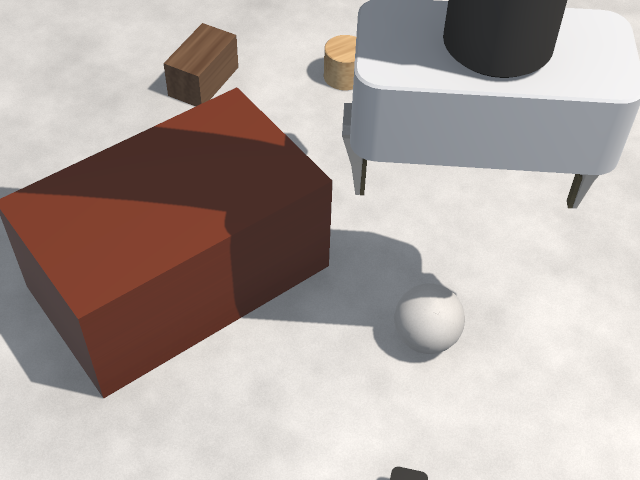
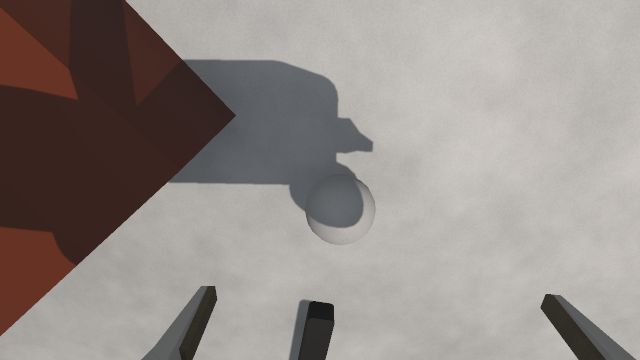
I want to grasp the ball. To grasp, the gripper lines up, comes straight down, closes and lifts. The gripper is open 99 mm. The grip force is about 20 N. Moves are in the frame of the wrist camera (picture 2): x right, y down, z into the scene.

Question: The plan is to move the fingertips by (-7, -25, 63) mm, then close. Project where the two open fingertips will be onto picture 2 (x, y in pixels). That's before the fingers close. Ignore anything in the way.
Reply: (242, 198) and (442, 202)

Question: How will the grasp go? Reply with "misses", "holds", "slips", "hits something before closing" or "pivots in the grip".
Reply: slips

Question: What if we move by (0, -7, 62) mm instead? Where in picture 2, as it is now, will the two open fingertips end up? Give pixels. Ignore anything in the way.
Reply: (255, 235) and (457, 239)

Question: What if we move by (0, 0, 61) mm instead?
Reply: (255, 250) and (458, 255)

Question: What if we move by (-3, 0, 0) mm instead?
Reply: (206, 292) and (531, 300)

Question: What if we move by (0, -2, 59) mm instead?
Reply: (254, 247) and (459, 251)

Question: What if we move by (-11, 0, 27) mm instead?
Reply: (209, 269) and (466, 275)

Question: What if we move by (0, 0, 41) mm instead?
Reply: (246, 260) and (477, 265)
